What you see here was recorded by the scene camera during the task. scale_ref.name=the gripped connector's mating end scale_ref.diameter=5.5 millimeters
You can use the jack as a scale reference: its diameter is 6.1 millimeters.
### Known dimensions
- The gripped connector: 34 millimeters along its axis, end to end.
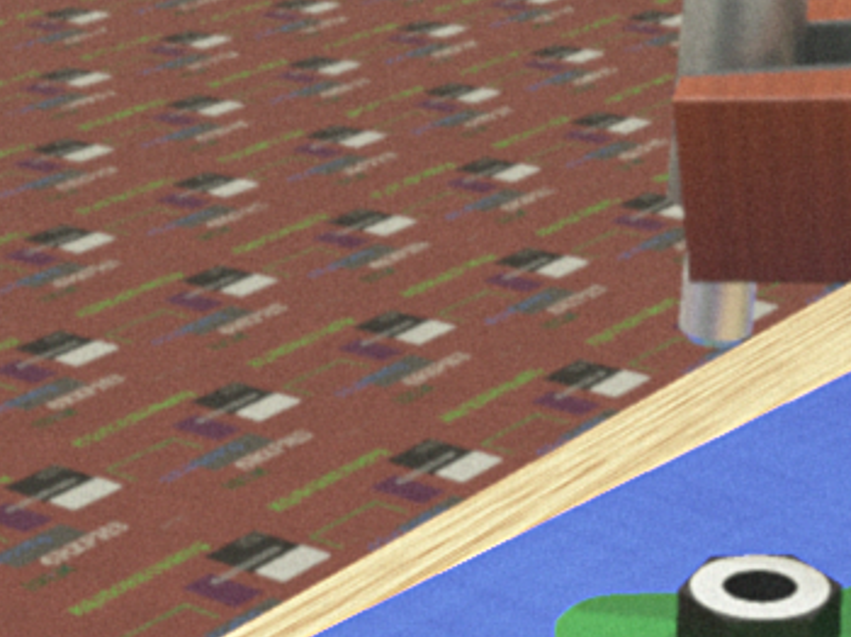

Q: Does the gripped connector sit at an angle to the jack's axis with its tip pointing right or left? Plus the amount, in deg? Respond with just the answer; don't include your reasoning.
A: left, 4.0°

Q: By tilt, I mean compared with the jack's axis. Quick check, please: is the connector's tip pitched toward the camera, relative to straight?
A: Yes
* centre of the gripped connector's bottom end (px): (714, 338)
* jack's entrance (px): (759, 586)
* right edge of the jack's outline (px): (798, 587)
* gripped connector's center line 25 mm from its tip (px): (744, 15)
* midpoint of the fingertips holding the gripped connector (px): (699, 140)
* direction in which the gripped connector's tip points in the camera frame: [-0.07, 0.94, 0.34]
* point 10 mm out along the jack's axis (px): (763, 470)
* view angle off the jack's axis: 63.3°
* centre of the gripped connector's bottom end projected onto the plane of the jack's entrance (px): (709, 583)
